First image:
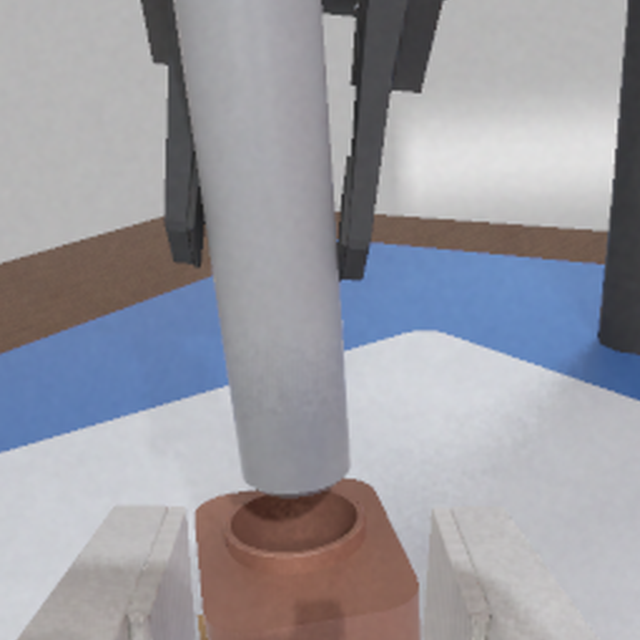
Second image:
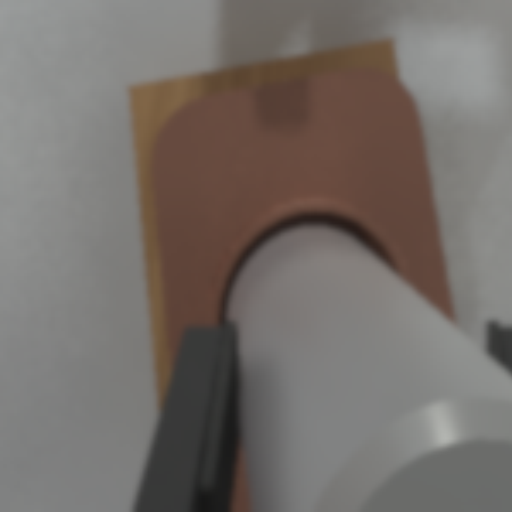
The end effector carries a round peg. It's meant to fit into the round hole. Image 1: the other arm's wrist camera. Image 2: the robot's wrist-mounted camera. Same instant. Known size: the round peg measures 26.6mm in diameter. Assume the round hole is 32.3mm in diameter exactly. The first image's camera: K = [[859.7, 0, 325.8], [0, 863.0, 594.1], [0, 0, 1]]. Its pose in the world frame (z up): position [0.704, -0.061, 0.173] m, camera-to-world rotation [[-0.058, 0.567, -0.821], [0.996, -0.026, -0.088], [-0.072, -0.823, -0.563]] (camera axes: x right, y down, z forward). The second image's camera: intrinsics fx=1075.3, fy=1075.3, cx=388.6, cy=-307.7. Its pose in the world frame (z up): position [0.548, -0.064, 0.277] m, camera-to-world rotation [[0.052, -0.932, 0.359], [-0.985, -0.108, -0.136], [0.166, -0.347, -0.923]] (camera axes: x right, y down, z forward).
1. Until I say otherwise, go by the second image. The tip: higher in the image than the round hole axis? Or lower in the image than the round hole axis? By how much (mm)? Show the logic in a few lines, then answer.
Tip at (309, 316), round hole at (313, 314)
Gap along the axis ≈ 12.9 mm
Pushed straight in, it lands at (302, 302)
Its miss has a component of 12.3 px up in the image
Scale that way ≈ 6.6 px/mm
Offset = 12.3 / 6.6 = 1.9 mm
So: Higher, 1.9 mm
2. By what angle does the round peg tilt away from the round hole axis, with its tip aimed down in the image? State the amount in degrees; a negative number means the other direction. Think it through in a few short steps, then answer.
Tip at (309, 316)
50 mm back along its center line: (351, 395)
If it were straight, that would be at (350, 395)
The difference has a component of 0.1 px up in the image
At about 9.83 px/mm, that's 0.1 / 9.83 = 0.0 mm
Its tail end leans asin(0.0 / 50) = 0° that way
So: 0
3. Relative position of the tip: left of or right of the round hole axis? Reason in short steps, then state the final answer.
Tip at (309, 316), round hole at (313, 314)
Gap along the axis ≈ 12.9 mm
Pushed straight in, it lands at (302, 302)
Its miss has a component of 11.6 px left
Scale that way ≈ 5.79 px/mm
Offset = 11.6 / 5.79 = 2.0 mm
So: Left
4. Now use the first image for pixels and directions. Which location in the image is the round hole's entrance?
(294, 518)
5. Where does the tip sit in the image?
(297, 475)
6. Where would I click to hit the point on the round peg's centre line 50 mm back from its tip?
(274, 260)
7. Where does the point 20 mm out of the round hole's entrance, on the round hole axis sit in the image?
(286, 445)
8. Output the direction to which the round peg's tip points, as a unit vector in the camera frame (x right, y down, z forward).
[0.07, 0.82, 0.56]
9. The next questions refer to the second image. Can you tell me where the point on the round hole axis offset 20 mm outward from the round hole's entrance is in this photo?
(326, 338)
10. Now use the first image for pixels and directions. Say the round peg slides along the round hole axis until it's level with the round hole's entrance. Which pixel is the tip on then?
(301, 521)
